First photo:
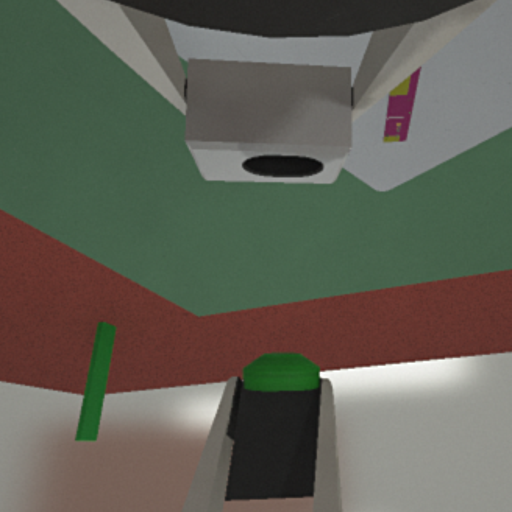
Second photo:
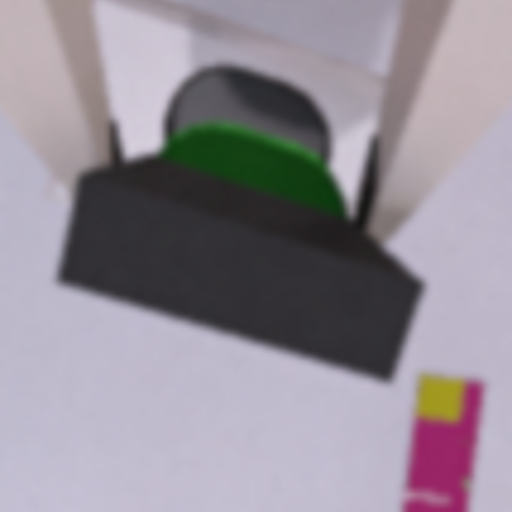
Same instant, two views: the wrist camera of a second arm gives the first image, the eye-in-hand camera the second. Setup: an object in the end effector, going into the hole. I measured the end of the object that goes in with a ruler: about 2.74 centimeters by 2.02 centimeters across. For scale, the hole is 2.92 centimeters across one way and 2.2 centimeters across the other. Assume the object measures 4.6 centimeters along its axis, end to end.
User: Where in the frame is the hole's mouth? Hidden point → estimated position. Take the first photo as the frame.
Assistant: [283, 167]
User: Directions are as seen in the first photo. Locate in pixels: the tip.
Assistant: [282, 353]
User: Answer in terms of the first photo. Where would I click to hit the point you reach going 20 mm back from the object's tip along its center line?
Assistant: [281, 412]
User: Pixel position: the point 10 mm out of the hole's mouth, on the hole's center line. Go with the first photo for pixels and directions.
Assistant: [283, 192]
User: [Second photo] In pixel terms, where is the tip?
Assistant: [246, 206]
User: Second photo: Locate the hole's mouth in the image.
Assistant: [248, 143]
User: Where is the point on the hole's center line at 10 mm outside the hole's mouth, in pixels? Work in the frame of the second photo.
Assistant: [248, 150]
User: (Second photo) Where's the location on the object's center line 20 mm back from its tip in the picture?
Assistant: [245, 235]
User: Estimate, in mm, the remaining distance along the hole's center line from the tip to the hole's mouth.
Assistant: 69.6 mm
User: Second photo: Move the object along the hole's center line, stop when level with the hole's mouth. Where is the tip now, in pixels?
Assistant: [248, 138]
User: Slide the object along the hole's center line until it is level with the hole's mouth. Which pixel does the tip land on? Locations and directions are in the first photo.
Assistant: [282, 166]
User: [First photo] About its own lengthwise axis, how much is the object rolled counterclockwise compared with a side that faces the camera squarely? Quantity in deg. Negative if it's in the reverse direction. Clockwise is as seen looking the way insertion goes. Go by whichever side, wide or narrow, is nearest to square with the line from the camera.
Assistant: -1.8
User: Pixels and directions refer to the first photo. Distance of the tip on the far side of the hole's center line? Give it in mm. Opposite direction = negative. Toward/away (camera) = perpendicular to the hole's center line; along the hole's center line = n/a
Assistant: -0.7
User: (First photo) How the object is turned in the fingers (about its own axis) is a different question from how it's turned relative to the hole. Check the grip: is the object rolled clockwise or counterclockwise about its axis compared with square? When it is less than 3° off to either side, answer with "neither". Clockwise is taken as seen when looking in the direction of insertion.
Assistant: Clockwise
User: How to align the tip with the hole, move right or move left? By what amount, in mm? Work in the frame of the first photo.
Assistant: 0.2 mm right
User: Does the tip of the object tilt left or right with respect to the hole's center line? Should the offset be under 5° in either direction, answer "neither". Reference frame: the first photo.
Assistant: neither
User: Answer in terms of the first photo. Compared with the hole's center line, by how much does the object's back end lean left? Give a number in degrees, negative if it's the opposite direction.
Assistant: 0.4
